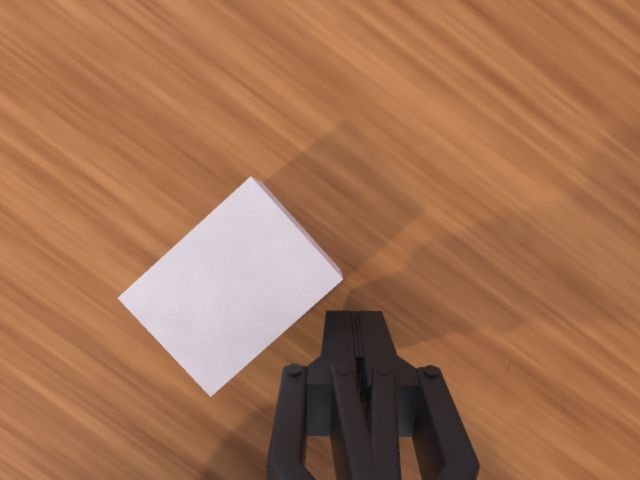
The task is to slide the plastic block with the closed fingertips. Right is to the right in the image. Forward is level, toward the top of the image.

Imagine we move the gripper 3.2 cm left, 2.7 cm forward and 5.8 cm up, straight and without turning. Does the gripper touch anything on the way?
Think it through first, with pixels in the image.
Path of the gripper's tip: (352, 333) to (250, 294)
Height above the table: 0.4 cm to 6.2 cm
After 1.5 cm, a finger hits the plastic block at (309, 303).
Answer: Yes.

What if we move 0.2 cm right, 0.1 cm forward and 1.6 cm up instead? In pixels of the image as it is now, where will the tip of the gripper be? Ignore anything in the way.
(361, 342)
